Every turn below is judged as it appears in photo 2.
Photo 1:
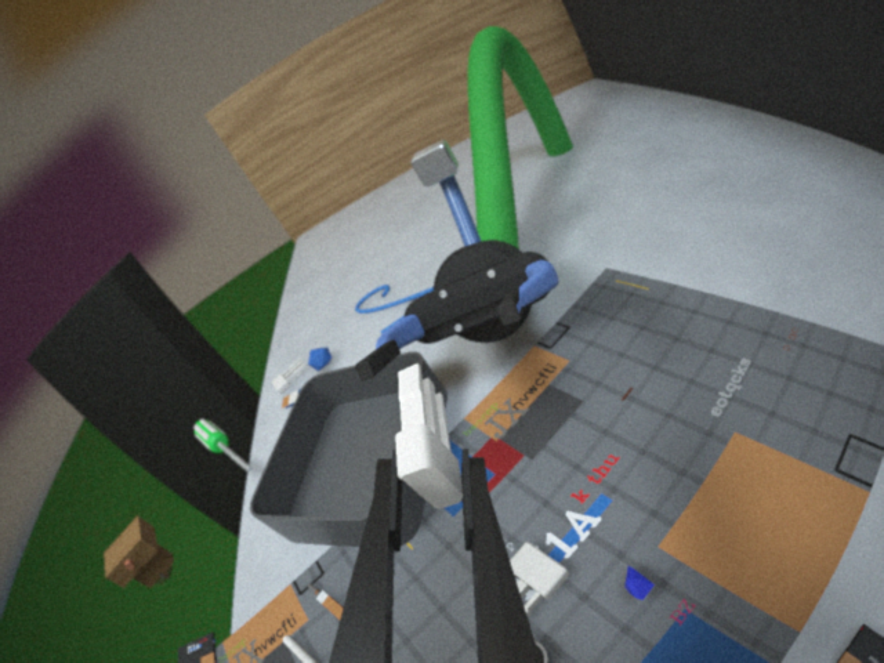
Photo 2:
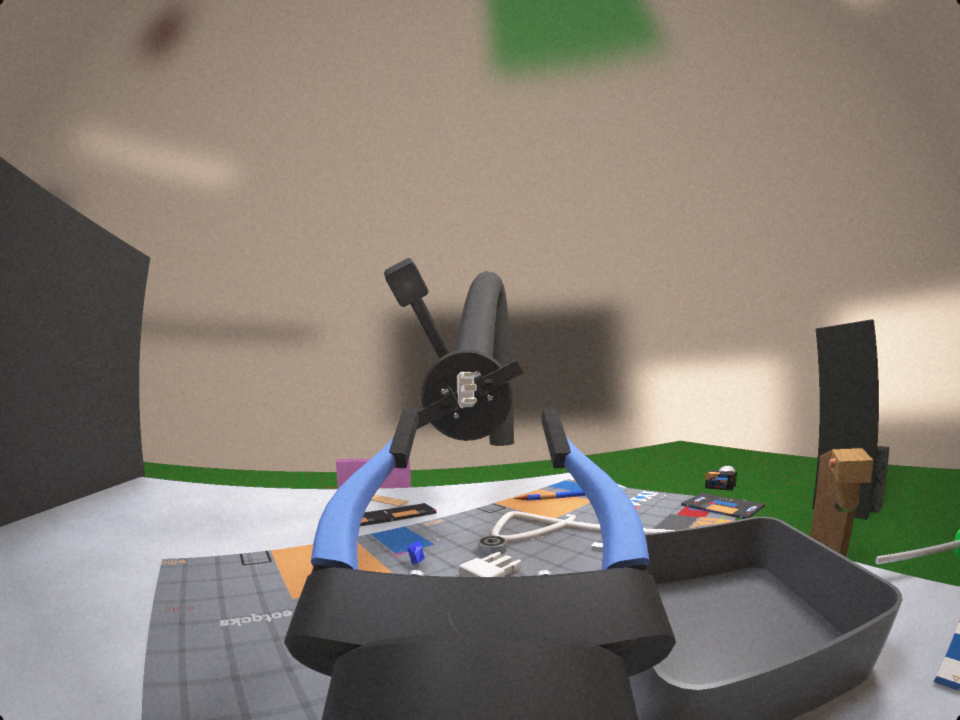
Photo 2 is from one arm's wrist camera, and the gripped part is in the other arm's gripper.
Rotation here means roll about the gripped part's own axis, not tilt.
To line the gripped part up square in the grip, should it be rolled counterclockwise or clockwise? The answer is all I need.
counterclockwise
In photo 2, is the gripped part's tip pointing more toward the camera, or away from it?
toward
